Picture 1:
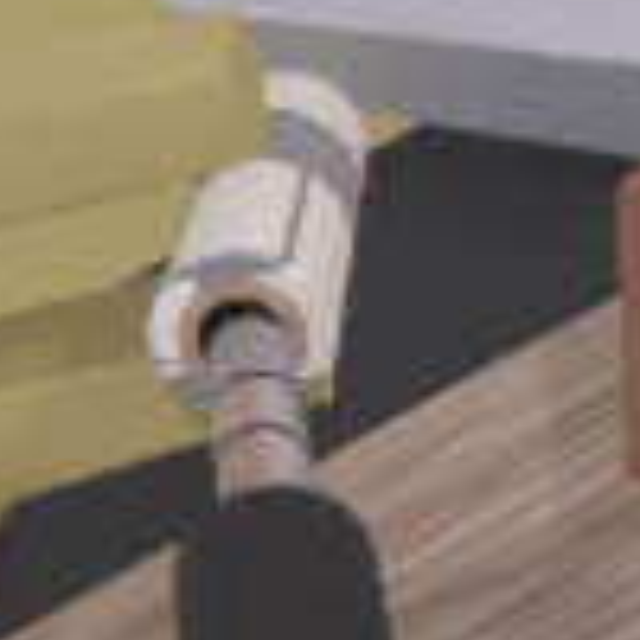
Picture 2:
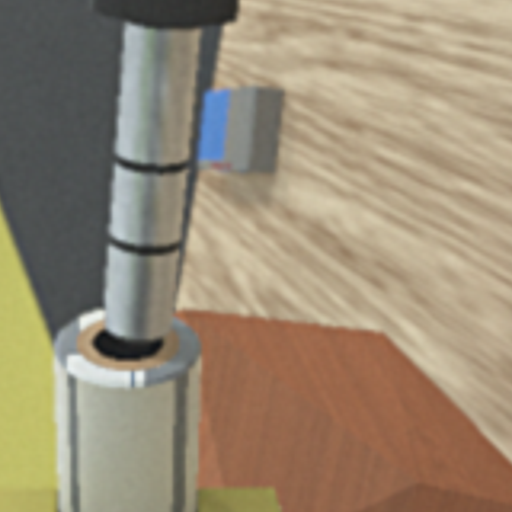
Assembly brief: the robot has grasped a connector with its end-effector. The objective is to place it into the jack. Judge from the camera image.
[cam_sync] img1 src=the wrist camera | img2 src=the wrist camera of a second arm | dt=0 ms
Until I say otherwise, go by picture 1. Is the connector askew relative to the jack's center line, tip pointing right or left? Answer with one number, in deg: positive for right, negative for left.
-9
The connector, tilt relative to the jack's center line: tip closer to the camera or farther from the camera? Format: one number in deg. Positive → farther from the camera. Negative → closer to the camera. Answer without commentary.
0
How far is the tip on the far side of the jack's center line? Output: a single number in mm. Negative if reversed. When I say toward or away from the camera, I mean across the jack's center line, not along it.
0
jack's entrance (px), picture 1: x=242, y=338
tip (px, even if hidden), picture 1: x=251, y=351
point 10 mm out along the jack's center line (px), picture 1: x=227, y=399
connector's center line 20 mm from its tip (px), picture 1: x=266, y=490
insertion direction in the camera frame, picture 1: [0.10, -0.39, 0.92]
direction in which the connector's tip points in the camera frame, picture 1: [-0.05, -0.42, 0.91]
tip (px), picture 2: x=137, y=334
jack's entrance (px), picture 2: x=127, y=342
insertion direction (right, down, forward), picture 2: [0.00, 0.90, 0.44]
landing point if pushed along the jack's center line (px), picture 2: x=137, y=339
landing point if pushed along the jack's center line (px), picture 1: x=252, y=347
